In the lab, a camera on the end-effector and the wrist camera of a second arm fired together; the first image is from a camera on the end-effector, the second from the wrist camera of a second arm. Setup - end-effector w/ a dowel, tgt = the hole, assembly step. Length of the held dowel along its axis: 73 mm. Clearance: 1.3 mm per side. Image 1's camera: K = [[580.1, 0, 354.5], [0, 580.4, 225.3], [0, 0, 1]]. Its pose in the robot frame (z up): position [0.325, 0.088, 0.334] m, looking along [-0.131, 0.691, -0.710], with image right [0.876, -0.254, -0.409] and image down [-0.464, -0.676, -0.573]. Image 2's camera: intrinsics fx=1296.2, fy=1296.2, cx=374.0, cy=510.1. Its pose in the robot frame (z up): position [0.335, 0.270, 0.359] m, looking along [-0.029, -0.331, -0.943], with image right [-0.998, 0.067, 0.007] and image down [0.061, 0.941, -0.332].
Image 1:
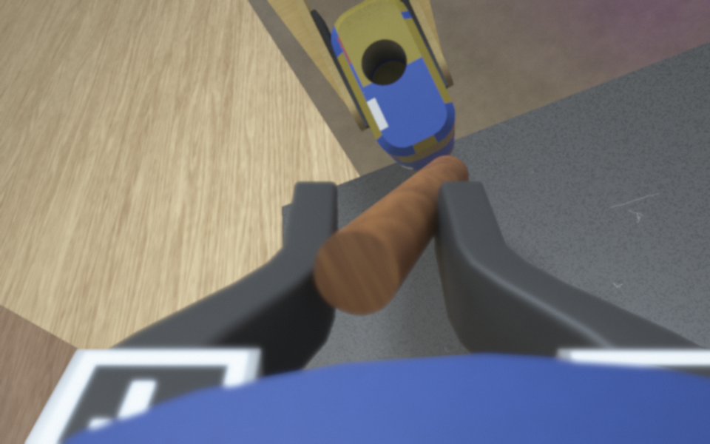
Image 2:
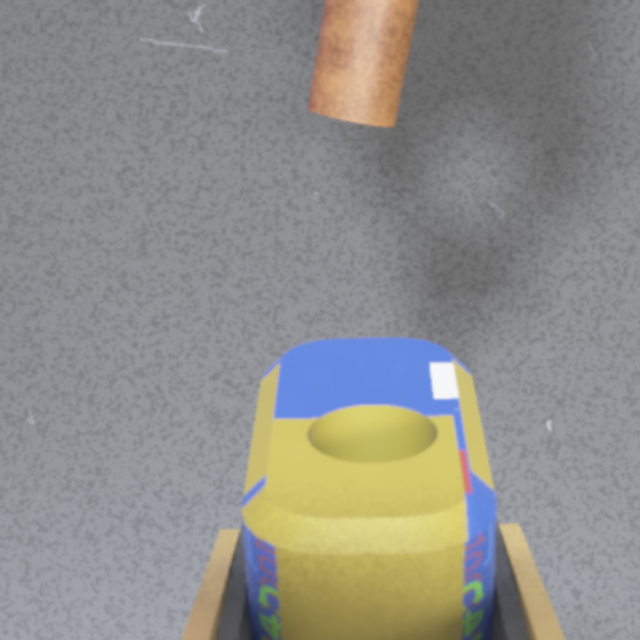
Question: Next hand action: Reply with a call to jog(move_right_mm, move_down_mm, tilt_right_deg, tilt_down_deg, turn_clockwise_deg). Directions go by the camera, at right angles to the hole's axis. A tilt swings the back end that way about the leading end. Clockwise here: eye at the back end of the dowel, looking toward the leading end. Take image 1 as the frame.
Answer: jog(-16.9, -32.1, 7, -12, 0)
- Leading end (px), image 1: (447, 177)
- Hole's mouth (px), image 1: (383, 62)
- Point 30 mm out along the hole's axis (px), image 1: (367, 26)
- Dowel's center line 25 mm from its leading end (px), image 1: (428, 196)
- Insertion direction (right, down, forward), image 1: [0.17, -0.02, 0.99]
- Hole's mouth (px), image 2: (372, 432)
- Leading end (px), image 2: (351, 117)
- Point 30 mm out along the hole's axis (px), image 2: (366, 108)
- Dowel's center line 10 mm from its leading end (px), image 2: (368, 22)
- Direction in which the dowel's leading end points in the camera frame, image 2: [-0.19, 0.91, 0.37]
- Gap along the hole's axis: 21 mm
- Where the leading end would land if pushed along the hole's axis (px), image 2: (355, 296)
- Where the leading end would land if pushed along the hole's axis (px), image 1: (447, 182)
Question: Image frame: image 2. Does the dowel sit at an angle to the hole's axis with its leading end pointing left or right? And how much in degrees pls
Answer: 12° left
